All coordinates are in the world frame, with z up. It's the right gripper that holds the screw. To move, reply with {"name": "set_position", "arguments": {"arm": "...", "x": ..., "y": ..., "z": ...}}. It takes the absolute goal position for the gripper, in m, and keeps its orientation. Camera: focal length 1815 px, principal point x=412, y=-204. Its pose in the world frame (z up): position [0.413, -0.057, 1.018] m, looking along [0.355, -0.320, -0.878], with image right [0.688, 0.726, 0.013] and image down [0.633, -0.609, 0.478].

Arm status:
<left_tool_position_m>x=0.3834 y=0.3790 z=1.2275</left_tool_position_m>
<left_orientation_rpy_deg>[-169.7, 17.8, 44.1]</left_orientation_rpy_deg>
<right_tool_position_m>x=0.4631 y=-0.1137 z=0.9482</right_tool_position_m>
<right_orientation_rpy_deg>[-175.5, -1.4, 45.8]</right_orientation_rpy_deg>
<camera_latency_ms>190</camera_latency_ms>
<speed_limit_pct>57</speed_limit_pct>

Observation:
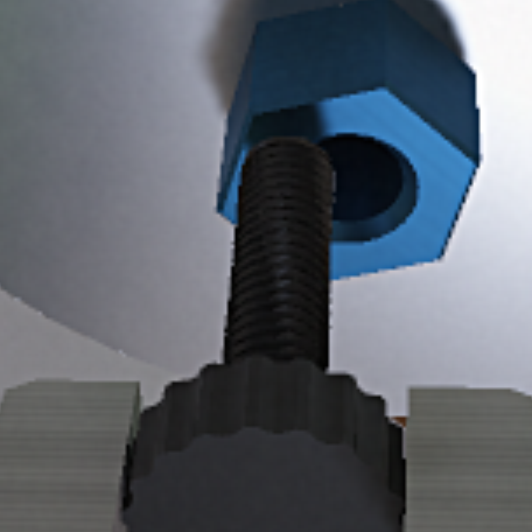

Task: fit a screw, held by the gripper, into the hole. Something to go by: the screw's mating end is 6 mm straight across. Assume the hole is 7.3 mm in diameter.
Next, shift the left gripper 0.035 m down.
{"name": "set_position", "arguments": {"arm": "left", "x": 0.3834, "y": 0.3790, "z": 1.1925}}
